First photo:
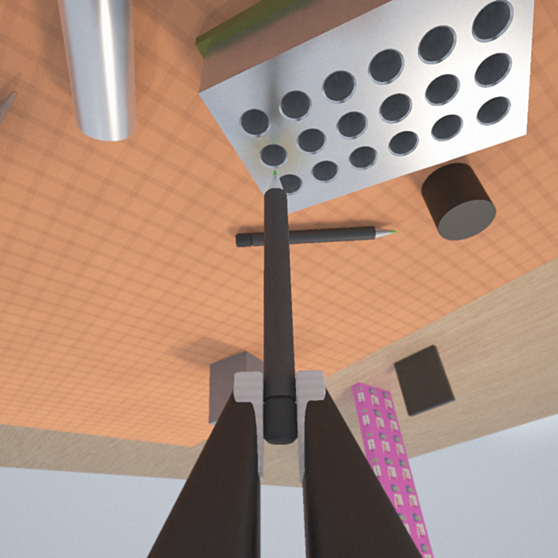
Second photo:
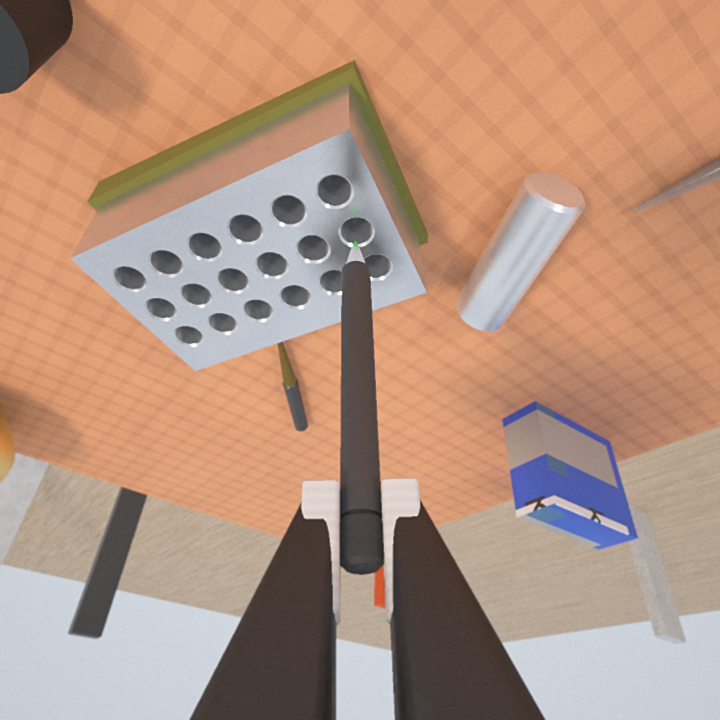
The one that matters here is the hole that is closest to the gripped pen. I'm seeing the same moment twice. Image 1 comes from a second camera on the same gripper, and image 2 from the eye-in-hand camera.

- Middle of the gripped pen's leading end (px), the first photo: [275, 170]
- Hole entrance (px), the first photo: [273, 156]
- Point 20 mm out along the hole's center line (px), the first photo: [274, 192]
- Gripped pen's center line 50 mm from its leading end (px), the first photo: [277, 278]
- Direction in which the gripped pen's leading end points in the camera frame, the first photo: [-0.02, -0.82, 0.58]
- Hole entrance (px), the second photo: [356, 232]
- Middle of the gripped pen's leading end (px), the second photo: [355, 242]
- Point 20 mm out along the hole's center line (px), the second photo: [357, 273]
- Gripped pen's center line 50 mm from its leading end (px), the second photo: [357, 368]
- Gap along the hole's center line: 7 mm
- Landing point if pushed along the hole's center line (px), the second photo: [355, 229]
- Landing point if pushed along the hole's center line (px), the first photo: [274, 159]

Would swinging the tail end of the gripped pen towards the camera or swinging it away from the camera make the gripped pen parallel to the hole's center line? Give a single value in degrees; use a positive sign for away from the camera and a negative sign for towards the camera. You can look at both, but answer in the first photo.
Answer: 0

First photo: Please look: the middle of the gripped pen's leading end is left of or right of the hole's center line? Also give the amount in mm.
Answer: 0 mm
